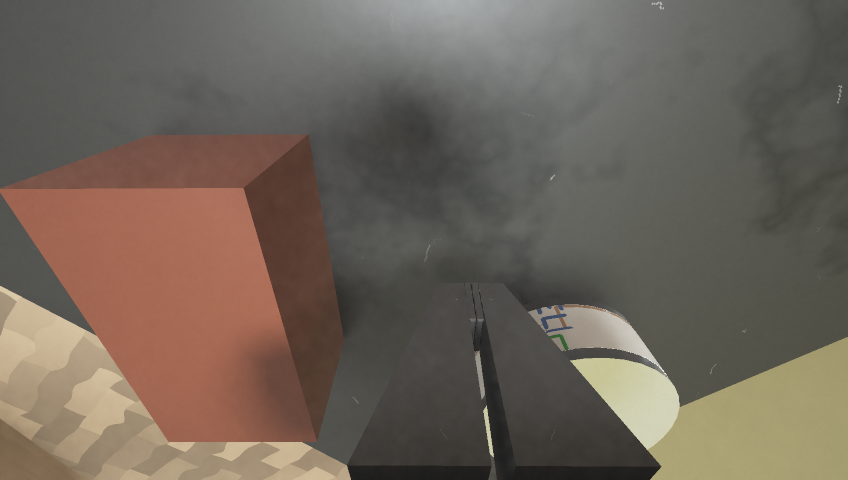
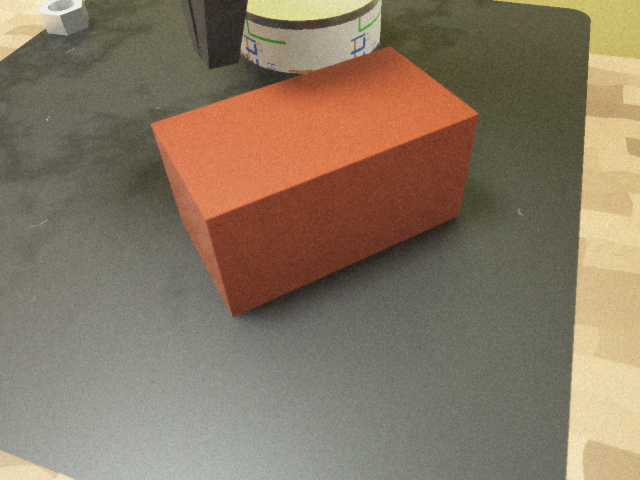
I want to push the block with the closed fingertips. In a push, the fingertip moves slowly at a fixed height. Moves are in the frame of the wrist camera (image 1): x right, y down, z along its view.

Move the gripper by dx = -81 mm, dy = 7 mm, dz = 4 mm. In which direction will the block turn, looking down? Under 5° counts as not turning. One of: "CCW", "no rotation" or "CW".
no rotation
